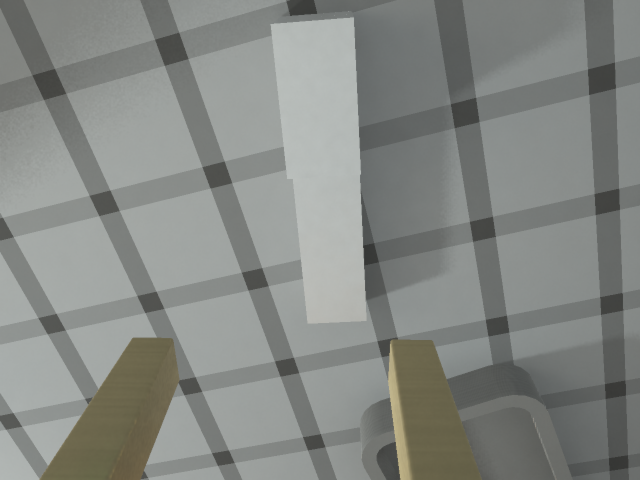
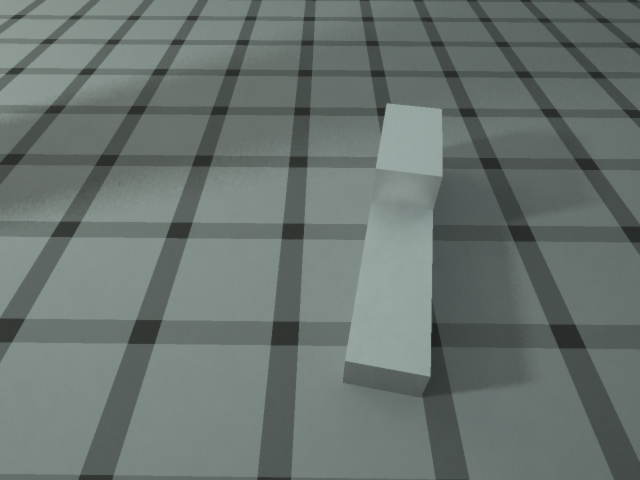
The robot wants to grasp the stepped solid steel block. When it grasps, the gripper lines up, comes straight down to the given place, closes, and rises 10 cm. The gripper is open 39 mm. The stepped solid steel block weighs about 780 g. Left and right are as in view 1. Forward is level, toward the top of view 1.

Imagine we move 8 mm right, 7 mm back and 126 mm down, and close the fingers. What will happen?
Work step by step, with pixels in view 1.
Open fingertips: [282, 174] and [380, 173]
Their height above the table: 31 mm
Way in: clear.
The fingers overlap it by 7 mm from their tips.
Width at the pads: 28 mm
Once gripped, the pads press on it head-on.
Weight: about 780 g
Center of mass: [325, 158], 1 mm horizontally from the middle of where it's gripped
The pads can hold that.
Answer: It's held firmly, and lifts cleanly.

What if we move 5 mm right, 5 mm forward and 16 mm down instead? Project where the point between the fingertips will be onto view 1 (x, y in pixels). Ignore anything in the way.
[311, 294]

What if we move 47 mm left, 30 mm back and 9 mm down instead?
[78, 437]

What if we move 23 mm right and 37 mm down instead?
[392, 266]

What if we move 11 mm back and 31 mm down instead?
[295, 315]
